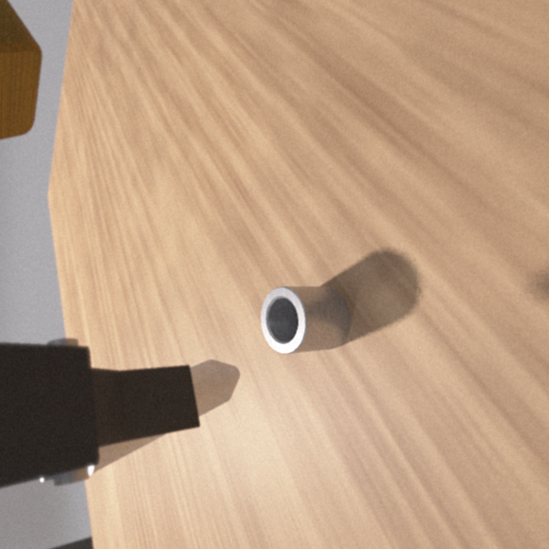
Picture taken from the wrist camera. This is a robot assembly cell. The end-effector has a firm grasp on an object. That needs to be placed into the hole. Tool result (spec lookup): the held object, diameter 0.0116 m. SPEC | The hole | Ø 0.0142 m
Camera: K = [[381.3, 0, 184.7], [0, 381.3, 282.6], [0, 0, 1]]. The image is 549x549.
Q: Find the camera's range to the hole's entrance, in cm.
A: 12.5 cm
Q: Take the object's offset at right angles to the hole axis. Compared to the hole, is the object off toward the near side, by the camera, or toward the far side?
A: Toward the near side, 5.0 mm.
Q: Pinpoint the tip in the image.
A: (234, 372)
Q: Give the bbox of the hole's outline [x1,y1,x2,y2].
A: [266, 297, 297, 342]
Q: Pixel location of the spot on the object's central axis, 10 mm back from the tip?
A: (208, 385)
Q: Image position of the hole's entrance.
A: (281, 320)
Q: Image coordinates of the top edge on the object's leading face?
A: (232, 365)
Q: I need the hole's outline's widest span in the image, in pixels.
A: 45
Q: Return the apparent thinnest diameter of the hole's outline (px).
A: 30
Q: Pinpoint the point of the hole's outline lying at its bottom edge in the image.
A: (284, 342)
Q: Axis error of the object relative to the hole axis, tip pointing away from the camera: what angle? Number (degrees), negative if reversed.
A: 10.3
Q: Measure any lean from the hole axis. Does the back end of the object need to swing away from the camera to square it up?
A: Yes
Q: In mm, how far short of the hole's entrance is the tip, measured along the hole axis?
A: 22.9 mm
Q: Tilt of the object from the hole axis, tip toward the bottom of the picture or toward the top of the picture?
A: Up
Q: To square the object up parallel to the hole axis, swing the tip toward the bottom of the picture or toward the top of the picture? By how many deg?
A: 12.5° down
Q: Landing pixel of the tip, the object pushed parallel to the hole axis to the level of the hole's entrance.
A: (298, 364)
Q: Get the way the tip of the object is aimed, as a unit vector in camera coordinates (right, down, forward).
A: [0.76, -0.17, 0.63]
